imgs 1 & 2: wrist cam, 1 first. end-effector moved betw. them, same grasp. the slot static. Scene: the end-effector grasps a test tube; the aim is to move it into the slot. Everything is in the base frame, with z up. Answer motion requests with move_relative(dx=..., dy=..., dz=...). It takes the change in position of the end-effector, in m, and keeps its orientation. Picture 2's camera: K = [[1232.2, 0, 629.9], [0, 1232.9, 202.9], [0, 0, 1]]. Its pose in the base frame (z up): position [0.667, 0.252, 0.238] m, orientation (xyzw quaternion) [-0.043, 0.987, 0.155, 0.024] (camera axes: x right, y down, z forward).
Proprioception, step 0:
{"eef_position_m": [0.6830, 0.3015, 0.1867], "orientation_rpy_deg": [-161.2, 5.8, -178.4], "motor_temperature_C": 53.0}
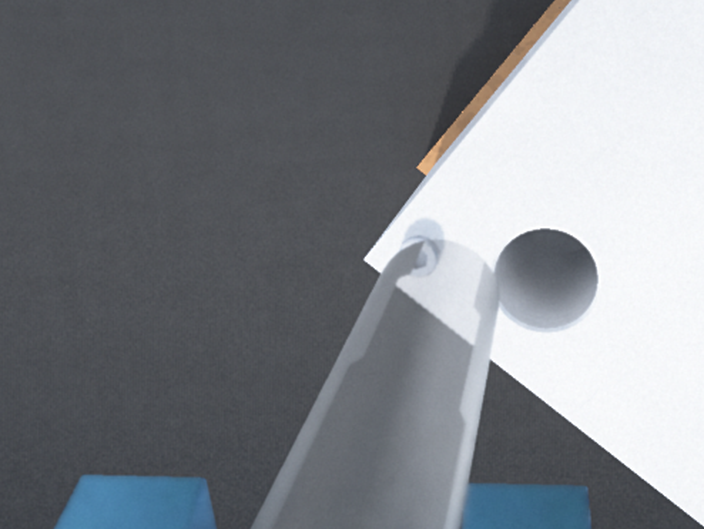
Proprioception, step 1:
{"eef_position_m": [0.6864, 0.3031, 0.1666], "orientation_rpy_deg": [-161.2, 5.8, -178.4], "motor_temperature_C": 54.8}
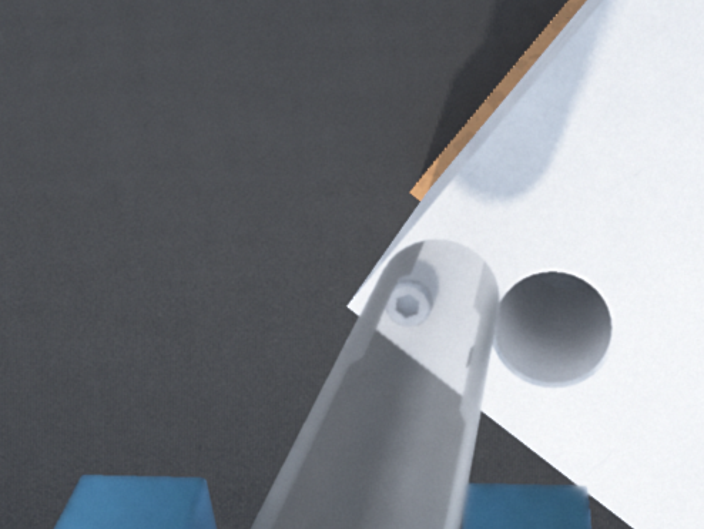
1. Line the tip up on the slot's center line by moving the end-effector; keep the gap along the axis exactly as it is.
move_relative(dx=-0.0129, dy=0.0062, dz=-0.0002)

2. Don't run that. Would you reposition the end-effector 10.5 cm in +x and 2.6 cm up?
move_relative(dx=0.1050, dy=0.0000, dz=0.0260)

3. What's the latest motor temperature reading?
54.8 C
